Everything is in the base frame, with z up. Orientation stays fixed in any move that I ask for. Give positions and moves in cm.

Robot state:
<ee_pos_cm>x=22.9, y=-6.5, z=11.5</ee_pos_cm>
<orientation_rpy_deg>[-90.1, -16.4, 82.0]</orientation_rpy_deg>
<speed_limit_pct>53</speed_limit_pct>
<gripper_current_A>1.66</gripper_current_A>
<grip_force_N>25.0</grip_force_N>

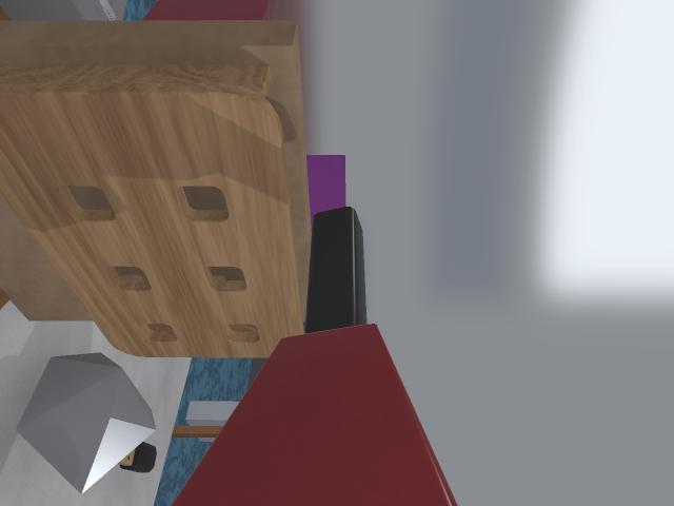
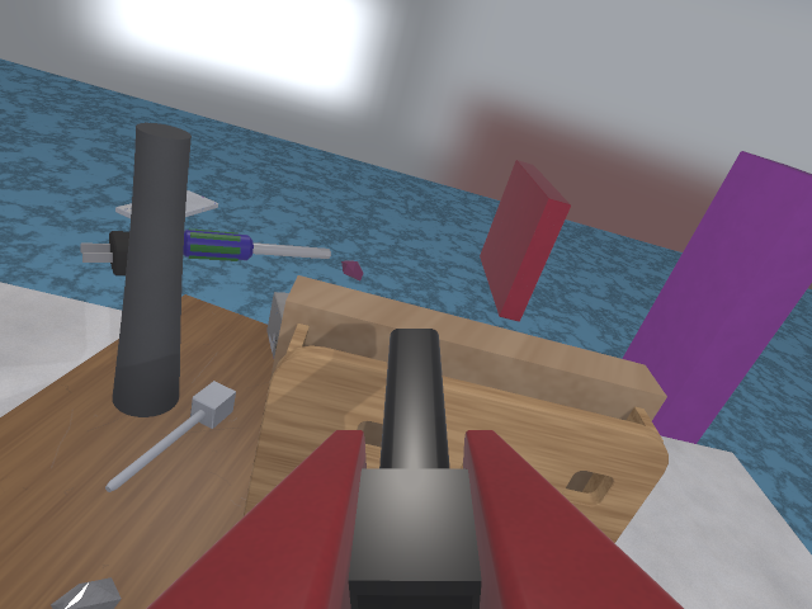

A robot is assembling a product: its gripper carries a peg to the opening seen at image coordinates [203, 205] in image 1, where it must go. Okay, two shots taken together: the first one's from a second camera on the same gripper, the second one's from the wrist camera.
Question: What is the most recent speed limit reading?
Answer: 53%
